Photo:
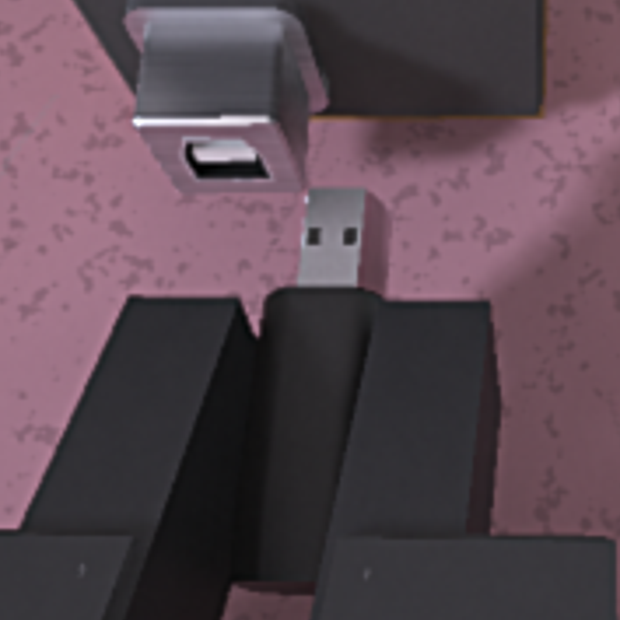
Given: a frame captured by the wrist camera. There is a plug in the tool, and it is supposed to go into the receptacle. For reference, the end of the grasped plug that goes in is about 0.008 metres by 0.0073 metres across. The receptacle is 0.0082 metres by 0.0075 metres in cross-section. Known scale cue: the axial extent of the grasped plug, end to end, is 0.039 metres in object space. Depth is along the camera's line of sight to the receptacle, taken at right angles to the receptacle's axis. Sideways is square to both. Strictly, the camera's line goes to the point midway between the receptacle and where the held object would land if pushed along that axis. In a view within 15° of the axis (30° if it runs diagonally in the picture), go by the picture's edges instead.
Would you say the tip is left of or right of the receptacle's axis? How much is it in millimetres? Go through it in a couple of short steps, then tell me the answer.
Tip at (346, 204), receptacle at (224, 160)
Gap along the axis ≈ 9.3 mm
Pushed straight in, it lands at (349, 129)
Its miss has a component of 123.3 px right
Scale that way ≈ 9.77 px/mm
Offset = 123.3 / 9.77 = 12.6 mm
Answer: Right, 12.6 mm
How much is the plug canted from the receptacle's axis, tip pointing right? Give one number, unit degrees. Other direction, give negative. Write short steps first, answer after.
Tip at (346, 204)
30 mm back along its center line: (316, 489)
If it were straight, that would be at (336, 487)
The difference has a component of 19.3 px left
At about 11.32 px/mm, that's 19.3 / 11.32 = 1.7 mm
Its rear end leans asin(1.7 / 30) = 3° that way, so its tip points right
Answer: 3
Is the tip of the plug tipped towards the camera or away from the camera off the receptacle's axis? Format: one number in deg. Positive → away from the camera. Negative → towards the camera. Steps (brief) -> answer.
Tip at (346, 204)
30 mm back along its center line: (316, 489)
If it were straight, that would be at (336, 487)
The difference has a component of 2.8 px away from the camera
At about 2.69 px/mm, that's 2.8 / 2.69 = 1.0 mm
Its rear end leans asin(1.0 / 30) = 2° that way, so its tip points towards the camera
Answer: -2
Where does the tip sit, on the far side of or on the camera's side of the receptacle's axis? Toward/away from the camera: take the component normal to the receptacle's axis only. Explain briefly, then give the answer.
Tip at (346, 204), receptacle at (224, 160)
Gap along the axis ≈ 9.3 mm
Pushed straight in, it lands at (349, 129)
Its miss has a component of 48.6 px towards the camera
Scale that way ≈ 5.24 px/mm
Offset = 48.6 / 5.24 = 9.3 mm
Answer: Camera's side
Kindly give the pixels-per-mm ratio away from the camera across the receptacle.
5.0
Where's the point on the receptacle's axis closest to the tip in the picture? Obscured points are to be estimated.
(217, 233)
